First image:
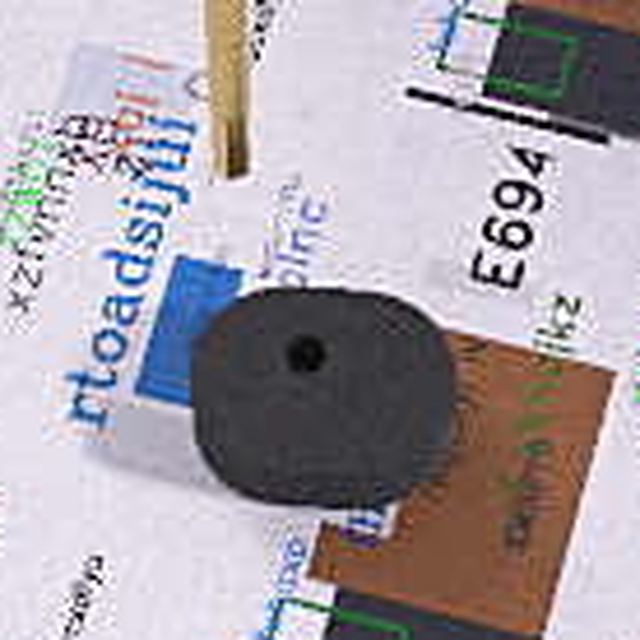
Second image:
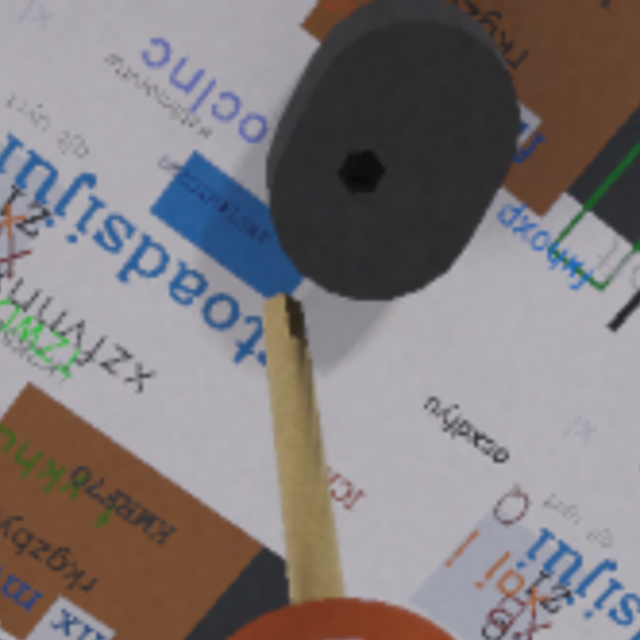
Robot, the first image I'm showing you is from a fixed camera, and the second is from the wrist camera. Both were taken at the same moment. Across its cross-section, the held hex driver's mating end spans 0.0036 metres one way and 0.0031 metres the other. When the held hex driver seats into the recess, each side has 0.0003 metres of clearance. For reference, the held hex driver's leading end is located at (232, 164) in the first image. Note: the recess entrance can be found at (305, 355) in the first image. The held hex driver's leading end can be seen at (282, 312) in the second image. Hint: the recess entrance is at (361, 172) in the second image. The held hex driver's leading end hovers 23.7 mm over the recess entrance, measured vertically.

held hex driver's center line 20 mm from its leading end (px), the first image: (226, 33)
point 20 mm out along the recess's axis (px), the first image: (306, 249)
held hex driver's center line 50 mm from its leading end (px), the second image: (317, 595)
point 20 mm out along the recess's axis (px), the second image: (379, 250)
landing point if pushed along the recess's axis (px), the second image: (269, 214)
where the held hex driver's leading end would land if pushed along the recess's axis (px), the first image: (238, 296)
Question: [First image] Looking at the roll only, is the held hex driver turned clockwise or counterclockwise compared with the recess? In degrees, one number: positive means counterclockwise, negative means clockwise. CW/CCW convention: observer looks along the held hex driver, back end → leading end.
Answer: +24
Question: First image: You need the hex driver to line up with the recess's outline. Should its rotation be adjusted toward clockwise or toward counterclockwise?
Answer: It should be adjusted toward clockwise.
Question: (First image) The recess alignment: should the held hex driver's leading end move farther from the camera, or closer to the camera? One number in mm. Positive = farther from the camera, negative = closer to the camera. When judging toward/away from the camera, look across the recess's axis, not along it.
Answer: -6.2
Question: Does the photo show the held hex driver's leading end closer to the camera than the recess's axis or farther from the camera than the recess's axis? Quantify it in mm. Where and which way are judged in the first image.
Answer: farther, 6.2 mm
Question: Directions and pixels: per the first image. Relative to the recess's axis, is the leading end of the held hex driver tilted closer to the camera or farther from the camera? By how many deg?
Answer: 0°
